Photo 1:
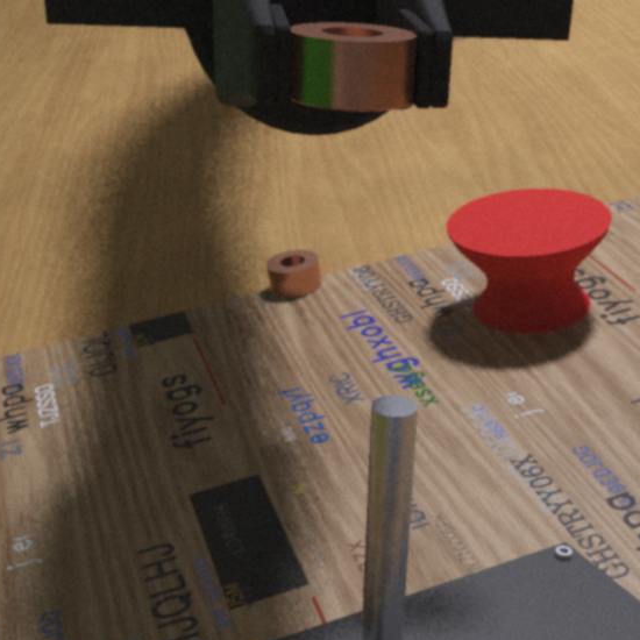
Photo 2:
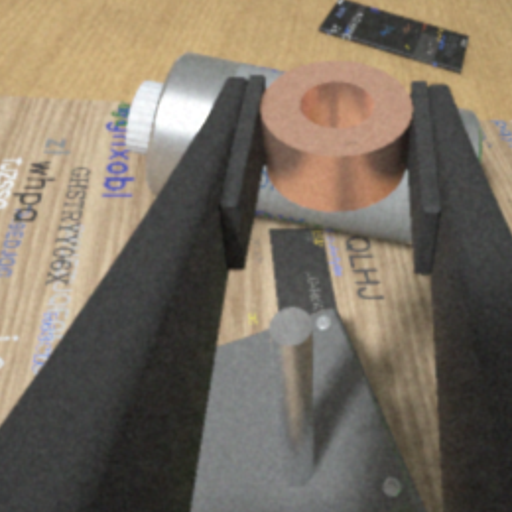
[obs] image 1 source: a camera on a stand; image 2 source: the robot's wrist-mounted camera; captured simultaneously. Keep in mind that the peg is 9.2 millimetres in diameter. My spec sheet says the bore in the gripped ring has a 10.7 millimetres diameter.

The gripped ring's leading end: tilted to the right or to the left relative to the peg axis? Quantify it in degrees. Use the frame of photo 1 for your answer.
0.0°

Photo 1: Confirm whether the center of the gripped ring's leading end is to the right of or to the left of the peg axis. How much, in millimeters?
10.4 mm left

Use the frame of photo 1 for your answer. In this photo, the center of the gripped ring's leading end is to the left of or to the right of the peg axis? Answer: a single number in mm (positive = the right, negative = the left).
-10.4

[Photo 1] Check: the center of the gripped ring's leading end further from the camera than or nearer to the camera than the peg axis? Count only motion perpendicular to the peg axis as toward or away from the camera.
Further

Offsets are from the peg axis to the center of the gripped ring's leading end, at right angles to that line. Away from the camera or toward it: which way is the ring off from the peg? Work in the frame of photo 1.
away
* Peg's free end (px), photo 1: [394, 405]
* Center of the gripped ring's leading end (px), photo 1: [350, 98]
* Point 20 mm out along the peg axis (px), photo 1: [399, 310]
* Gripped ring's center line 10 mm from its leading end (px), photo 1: [352, 38]
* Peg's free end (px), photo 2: [290, 326]
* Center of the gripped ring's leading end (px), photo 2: [336, 159]
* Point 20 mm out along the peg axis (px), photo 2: [288, 265]
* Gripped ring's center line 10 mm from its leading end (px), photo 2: [337, 109]
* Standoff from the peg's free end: 56.3 mm
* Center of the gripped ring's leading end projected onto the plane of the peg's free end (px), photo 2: [332, 364]
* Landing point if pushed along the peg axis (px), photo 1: [342, 387]

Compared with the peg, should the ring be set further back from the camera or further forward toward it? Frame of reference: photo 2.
Further back

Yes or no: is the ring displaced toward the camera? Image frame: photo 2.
Yes
